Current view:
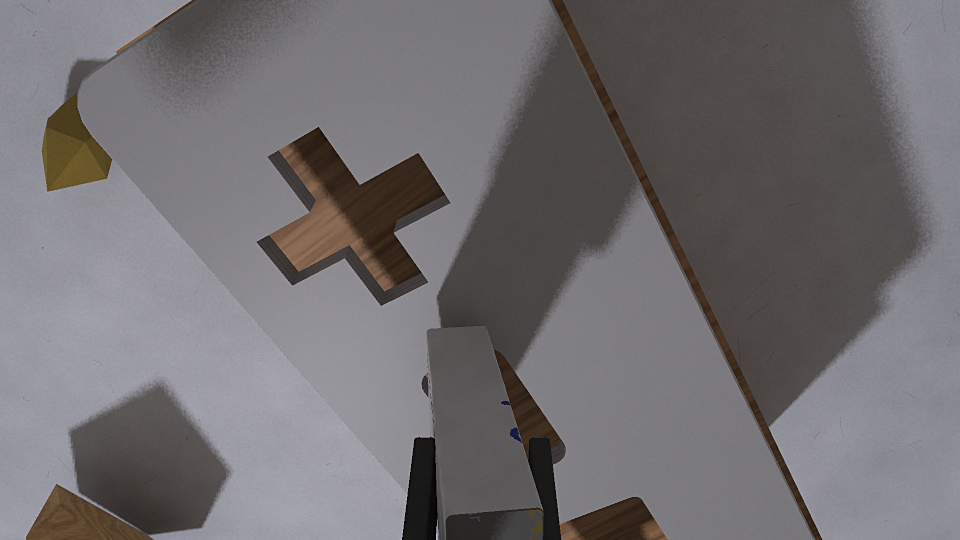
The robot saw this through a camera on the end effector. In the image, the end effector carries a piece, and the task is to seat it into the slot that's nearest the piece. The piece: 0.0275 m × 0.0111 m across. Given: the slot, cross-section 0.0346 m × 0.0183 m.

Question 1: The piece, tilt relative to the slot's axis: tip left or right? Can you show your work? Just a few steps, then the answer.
Tip at (458, 394)
30 mm back along its center line: (475, 492)
If it were straight, that would be at (451, 524)
The difference has a component of 23.4 px right
At about 6.69 px/mm, that's 23.4 / 6.69 = 3.5 mm
Its rear end leans asin(3.5 / 30) = 7° that way, so its tip points left
Answer: left
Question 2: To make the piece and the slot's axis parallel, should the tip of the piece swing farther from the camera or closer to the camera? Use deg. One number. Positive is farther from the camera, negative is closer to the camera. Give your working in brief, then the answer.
If it were straight, the piece would be seen about 40° from end-on
It's seen about 29° from end-on
Its rear end leans 40 - 29 = 11° closer to the camera, so its tip points farther from the camera
Answer: -11
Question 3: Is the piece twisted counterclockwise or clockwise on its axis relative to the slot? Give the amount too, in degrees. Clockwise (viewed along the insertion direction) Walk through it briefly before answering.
Across its tip, its midline runs from (428, 396) to (487, 392)
Matched to the slot, that would run from (433, 408) to (483, 379)
So it's rolled about 30° clockwise
Answer: 30° clockwise
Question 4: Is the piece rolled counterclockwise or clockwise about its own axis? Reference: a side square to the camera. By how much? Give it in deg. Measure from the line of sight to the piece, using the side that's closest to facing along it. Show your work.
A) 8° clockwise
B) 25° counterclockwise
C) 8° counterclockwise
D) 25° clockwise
Across its tip, its midline runs from (428, 396) to (487, 392)
Square to the camera, that would run from (429, 399) to (487, 388)
So it's rolled about 8° clockwise
Answer: A
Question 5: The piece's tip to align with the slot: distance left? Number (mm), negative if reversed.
-7.5
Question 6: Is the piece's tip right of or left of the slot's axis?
left
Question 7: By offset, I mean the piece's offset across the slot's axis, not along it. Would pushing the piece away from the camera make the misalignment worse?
No
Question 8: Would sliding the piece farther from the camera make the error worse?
No
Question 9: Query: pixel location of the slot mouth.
(496, 418)
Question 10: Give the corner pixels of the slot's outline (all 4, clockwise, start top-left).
(413, 378), (493, 341), (573, 456), (497, 486)
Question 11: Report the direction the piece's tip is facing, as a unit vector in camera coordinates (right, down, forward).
[-0.12, -0.31, 0.94]
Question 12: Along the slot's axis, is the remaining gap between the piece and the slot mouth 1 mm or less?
no
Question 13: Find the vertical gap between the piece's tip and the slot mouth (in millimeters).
6.7
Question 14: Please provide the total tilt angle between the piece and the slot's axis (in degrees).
13
